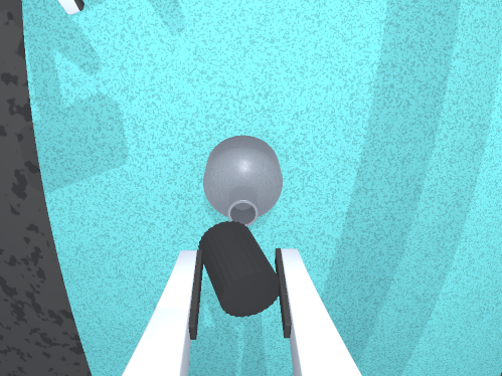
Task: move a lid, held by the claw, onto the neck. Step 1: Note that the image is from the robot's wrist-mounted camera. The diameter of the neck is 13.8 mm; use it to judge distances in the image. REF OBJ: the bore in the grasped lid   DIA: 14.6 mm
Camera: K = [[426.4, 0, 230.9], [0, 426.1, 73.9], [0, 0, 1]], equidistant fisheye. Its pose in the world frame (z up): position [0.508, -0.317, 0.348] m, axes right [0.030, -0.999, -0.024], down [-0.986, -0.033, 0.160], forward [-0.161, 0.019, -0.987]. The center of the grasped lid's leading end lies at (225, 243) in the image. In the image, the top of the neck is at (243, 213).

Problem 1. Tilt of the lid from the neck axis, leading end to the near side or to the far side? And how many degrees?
6.7° to the near side

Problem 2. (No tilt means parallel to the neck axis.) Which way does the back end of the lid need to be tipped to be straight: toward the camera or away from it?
The back end needs to be tipped toward the camera.

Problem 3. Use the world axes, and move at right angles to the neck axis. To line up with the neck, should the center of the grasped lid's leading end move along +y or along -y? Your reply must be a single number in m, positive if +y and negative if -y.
-0.0067

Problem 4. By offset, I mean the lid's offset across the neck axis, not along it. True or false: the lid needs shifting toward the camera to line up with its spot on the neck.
False

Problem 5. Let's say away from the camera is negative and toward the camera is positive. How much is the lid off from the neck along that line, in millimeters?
+7.2 mm

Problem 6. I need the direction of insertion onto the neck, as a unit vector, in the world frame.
[0.00, 0.00, -1.00]

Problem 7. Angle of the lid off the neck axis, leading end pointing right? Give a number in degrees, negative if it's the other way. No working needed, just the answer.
-18.9

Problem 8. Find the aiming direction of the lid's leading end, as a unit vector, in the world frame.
[0.11, 0.32, -0.94]
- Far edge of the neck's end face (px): (242, 227)
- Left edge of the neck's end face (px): (227, 213)
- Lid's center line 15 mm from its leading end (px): (238, 269)
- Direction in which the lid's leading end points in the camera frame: [-0.30, -0.27, 0.92]
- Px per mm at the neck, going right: 2.2

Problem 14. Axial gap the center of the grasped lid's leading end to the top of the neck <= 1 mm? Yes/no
No
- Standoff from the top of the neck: 0.0372 m
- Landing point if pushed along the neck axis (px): (228, 199)
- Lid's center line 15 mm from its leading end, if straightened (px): (223, 266)
